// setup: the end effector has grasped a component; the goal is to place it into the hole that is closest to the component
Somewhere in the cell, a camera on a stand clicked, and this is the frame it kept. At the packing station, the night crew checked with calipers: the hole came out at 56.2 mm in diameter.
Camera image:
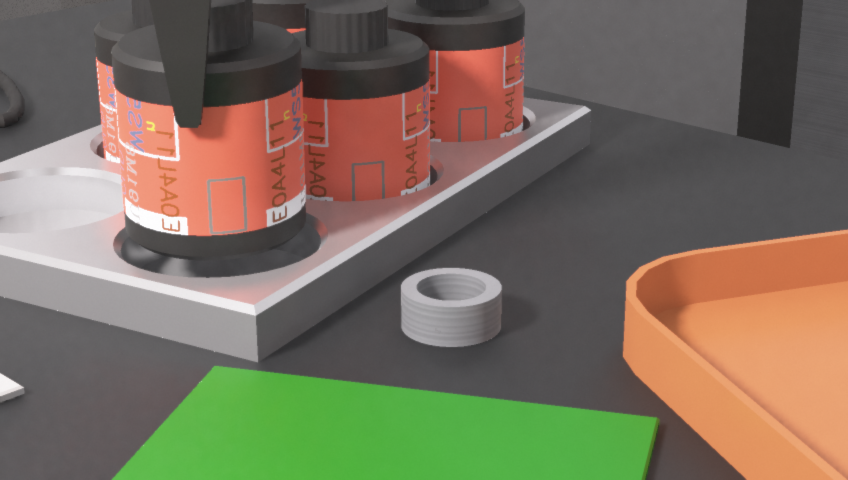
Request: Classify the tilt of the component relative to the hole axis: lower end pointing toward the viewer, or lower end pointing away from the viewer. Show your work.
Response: Lower end at [216, 227]
30 mm back along its center line: [211, 127]
If it were straight, that would be at [210, 126]
The difference has a component of 1.0 px toward the viewer
At about 1.02 px/mm, that's 1.0 / 1.02 = 1.0 mm
Its rear end leans asin(1.0 / 30) = 2° that way, so its lower end points away from the viewer
So: Away
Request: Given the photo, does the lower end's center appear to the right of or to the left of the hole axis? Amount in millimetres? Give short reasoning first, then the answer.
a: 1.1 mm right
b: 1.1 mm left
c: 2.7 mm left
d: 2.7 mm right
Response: Lower end at [216, 227], hole at [221, 236]
Gap along the axis ≈ 0.9 mm
Pushed straight in, it lands at [216, 230]
Its miss has a component of 4.0 px to the left
Scale that way ≈ 3.55 px/mm
Offset = 4.0 / 3.55 = 1.1 mm
So: b
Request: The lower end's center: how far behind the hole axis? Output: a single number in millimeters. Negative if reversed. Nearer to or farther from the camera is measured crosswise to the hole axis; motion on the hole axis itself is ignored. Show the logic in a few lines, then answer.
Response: Lower end at [216, 227], hole at [221, 236]
Gap along the axis ≈ 0.9 mm
Pushed straight in, it lands at [216, 230]
Its miss has a component of 6.6 px away from the viewer
Scale that way ≈ 1.24 px/mm
Offset = 6.6 / 1.24 = 5.3 mm
So: 5.3
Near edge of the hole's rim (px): [223, 274]
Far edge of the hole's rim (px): [219, 203]
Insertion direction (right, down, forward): [0.00, 0.93, 0.36]
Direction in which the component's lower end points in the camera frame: [0.00, 0.92, 0.39]
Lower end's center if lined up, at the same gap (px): [221, 233]
